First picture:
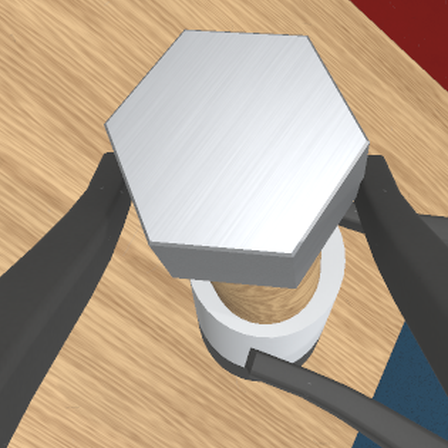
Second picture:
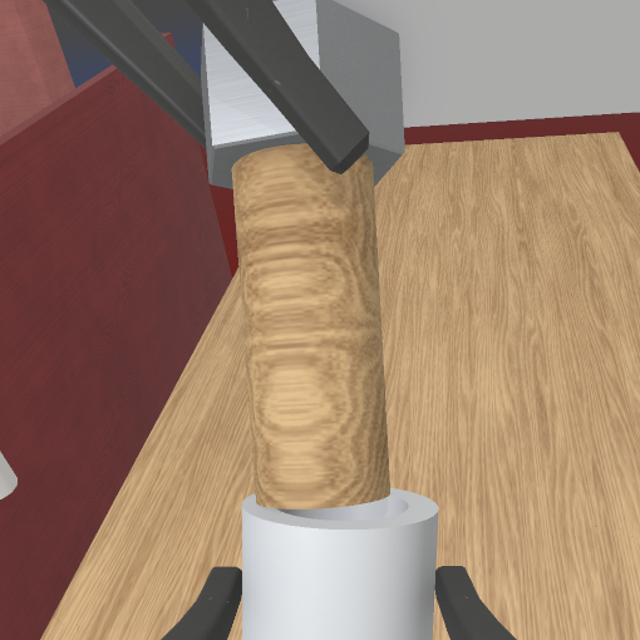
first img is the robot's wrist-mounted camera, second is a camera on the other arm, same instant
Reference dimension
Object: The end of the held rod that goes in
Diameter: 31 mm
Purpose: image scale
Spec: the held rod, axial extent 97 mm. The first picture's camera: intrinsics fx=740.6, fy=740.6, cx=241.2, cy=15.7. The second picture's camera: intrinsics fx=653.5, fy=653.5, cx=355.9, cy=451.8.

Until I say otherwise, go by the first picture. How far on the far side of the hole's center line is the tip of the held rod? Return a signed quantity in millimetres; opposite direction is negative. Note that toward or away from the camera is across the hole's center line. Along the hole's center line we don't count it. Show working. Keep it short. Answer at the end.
The first picture: tip at x=265, y=265, hole at x=265, y=252
The second picture: tip at x=323, y=496, hole at x=340, y=503
Let g be the gap along the axis, d the offset away from the first picture's camera, and s the offset to the right in the first picture
s ≈ 0.2 mm
In the first picture it looks -3.4 mm out along the axis: 0.3 g + 0.96 d = -3.4
In the second picture it looks 1.4 mm out along the axis: 0.97 g + 0.05 d - 0.22 s = 1.4
Solving: g = 1.7 mm, d = -4.1 mm
Answer: -4.1
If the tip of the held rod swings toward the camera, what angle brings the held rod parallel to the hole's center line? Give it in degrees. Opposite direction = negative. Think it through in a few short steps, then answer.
If it were straight, the held rod would be seen about 16° from end-on
It's seen about 13° from end-on
Its rear end leans 16 - 13 = 3° toward the camera, so its tip points away from the camera
Answer: 3
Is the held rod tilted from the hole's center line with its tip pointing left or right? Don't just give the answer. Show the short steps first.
Tip at x=265, y=265
50 mm back along its center line: x=253, y=213
If it were straight, that would be at x=271, y=200
The difference has a component of 17.2 px left
At about 4.44 px/mm, that's 17.2 / 4.44 = 3.9 mm
Its rear end leans asin(3.9 / 50) = 4° that way, so its tip points right
Answer: Right
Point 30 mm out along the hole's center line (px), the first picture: x=269, y=216
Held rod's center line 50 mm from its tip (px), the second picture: x=309, y=276
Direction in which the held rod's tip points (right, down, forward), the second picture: [0.06, 0.99, 0.10]
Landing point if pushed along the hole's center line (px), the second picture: x=323, y=504
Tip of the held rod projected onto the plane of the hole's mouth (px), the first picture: x=265, y=267
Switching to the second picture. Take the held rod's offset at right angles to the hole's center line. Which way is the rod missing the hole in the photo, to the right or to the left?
It's missing it to the left.
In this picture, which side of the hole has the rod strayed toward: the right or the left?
It has strayed toward the left.
